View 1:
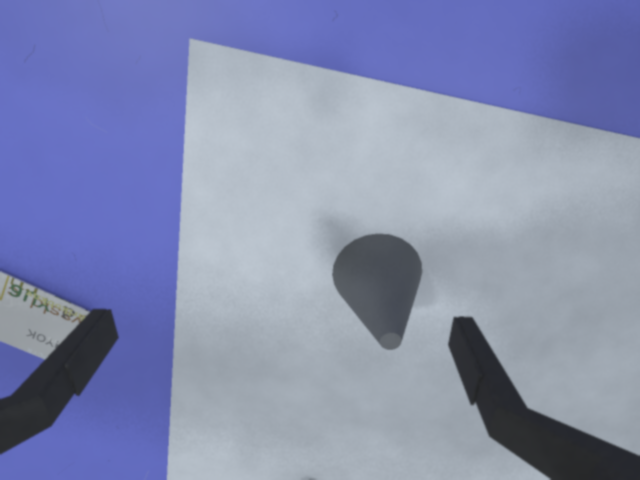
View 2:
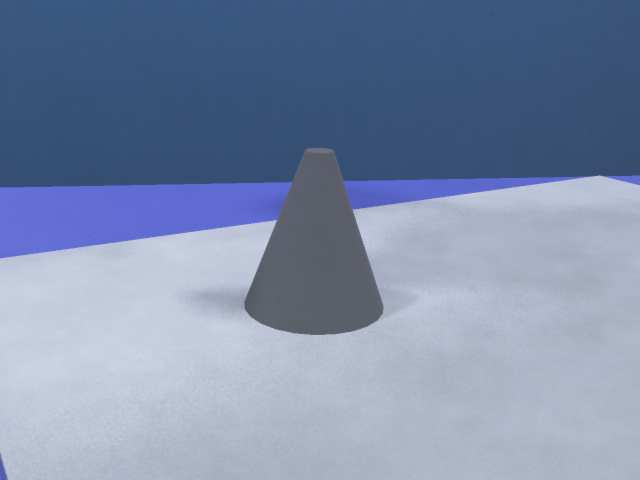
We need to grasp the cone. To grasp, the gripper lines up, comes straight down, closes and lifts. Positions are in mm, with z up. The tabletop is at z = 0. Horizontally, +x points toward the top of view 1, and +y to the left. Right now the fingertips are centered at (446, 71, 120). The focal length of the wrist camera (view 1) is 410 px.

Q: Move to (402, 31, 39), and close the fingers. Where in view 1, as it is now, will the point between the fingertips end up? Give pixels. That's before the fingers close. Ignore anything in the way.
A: (388, 291)

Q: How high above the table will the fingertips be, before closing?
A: 39 mm

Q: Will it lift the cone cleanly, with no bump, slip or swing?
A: No.
